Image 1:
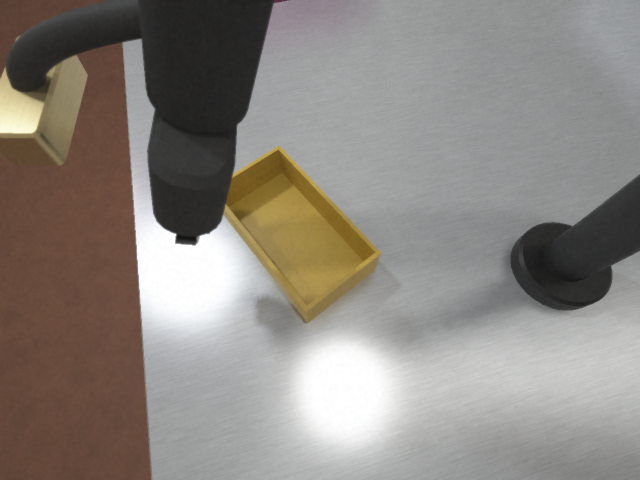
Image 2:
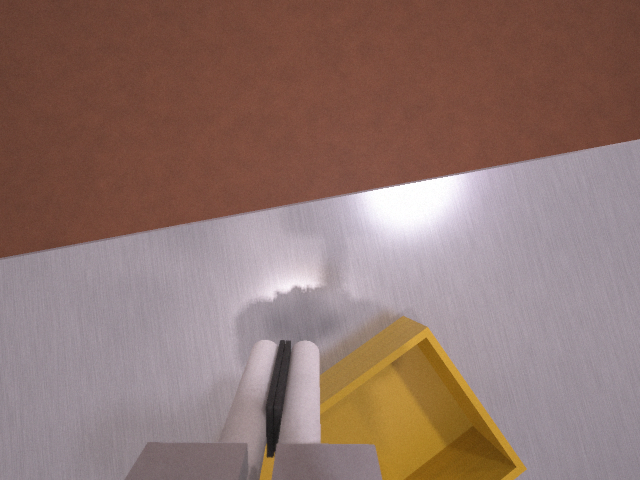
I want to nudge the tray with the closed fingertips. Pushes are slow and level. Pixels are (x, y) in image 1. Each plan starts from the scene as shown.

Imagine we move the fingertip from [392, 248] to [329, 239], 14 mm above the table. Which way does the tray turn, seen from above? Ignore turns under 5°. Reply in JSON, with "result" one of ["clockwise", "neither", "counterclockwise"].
{"result": "clockwise"}

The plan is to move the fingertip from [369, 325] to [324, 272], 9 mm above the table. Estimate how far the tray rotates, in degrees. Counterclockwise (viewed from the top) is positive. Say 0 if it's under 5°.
0

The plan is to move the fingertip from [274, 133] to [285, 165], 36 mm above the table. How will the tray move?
It slides along with almost no turn.

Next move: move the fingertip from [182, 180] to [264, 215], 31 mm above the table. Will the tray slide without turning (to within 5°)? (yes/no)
yes

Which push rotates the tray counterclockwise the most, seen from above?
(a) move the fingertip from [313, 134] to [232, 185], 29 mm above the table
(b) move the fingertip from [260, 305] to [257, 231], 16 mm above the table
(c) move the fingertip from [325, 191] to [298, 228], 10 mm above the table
(a)

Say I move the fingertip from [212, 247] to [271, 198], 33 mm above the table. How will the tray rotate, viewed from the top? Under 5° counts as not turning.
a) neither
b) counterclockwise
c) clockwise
c
